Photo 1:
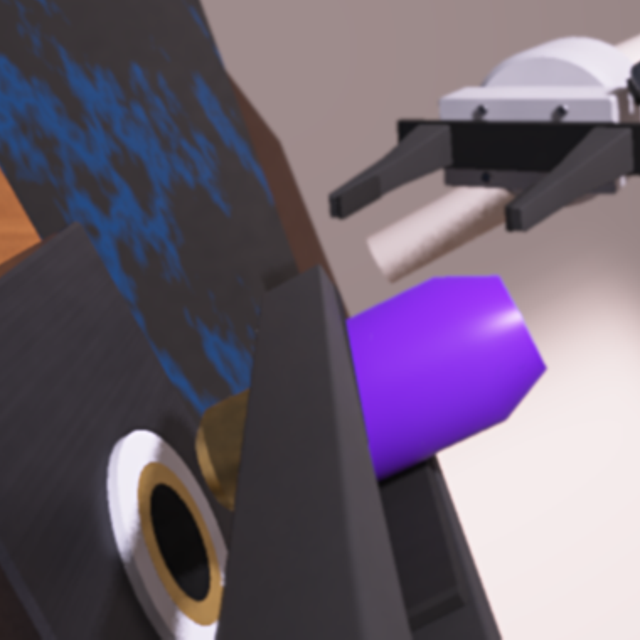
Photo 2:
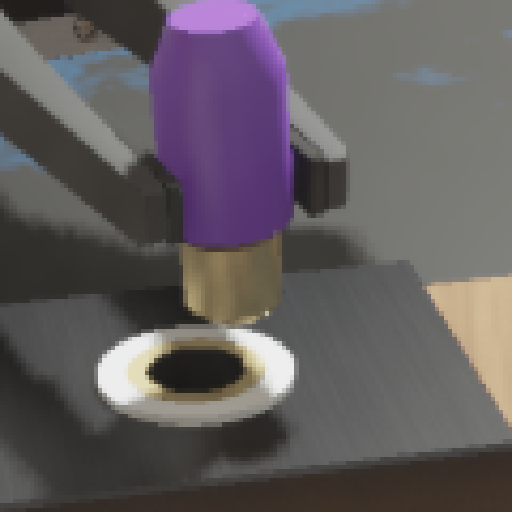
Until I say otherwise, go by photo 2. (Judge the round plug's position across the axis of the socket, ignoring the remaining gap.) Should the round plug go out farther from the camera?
No
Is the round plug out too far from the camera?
Yes
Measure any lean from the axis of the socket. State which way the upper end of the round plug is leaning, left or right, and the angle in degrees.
Left, 2 degrees
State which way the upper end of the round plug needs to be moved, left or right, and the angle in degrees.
Right, 2 degrees
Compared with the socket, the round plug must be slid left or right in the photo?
Left
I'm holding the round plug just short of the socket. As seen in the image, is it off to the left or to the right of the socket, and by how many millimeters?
To the right, 6 mm
